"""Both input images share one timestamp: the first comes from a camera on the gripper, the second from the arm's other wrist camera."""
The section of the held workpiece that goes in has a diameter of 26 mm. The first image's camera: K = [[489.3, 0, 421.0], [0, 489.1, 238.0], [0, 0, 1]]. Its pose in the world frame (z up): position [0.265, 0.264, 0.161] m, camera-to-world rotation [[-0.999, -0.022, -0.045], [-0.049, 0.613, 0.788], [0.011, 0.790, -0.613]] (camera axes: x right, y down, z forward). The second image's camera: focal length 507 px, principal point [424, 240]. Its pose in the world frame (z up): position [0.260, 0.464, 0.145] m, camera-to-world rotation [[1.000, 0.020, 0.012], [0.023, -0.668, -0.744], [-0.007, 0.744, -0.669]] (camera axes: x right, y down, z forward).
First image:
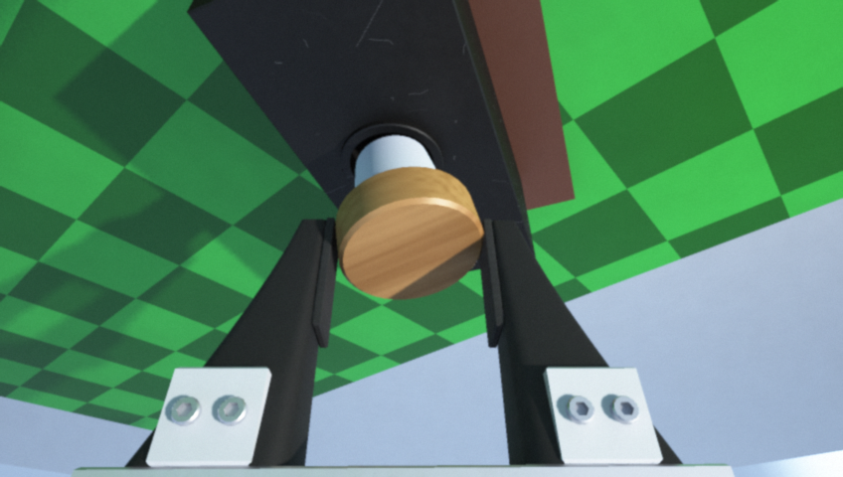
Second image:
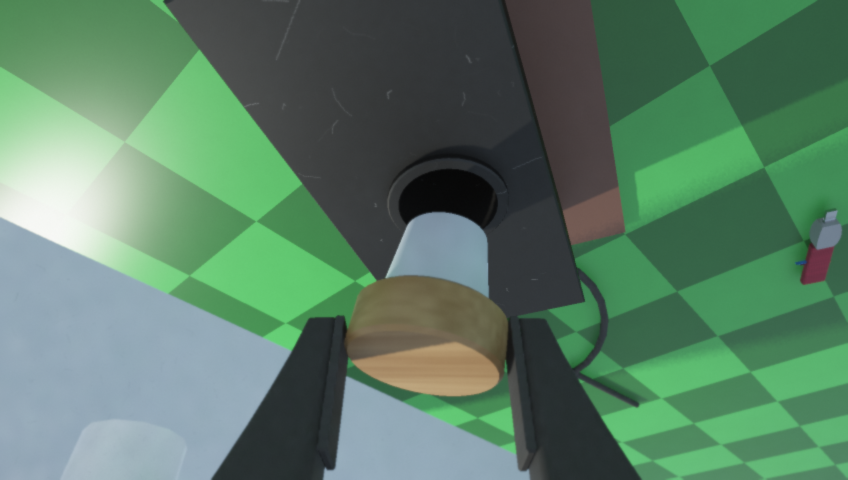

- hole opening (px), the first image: [392, 165]
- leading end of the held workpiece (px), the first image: [392, 166]
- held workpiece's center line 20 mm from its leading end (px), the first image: [403, 212]
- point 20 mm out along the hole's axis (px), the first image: [390, 214]
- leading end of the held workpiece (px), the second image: [446, 238]
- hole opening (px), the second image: [448, 207]
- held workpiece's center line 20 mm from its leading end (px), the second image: [433, 304]
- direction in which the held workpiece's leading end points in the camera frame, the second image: [0.18, -0.80, 0.58]
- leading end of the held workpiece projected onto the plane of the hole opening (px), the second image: [445, 221]
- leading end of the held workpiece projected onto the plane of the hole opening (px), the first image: [393, 152]

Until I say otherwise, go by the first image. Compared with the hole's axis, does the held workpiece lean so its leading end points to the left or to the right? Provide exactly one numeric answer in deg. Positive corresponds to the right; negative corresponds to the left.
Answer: -9

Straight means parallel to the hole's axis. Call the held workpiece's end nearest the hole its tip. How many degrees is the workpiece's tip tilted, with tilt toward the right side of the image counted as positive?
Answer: -9°

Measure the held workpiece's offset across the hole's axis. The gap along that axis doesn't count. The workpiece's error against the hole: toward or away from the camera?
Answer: Toward

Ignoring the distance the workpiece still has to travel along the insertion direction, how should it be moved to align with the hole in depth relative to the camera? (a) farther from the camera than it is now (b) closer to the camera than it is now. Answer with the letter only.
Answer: a

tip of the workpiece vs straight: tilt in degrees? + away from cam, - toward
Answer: +7°

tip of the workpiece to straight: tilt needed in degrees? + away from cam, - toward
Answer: -7°

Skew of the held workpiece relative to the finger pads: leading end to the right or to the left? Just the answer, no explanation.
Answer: left

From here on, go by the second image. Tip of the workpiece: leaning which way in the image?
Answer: Right

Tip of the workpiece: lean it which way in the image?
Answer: Left
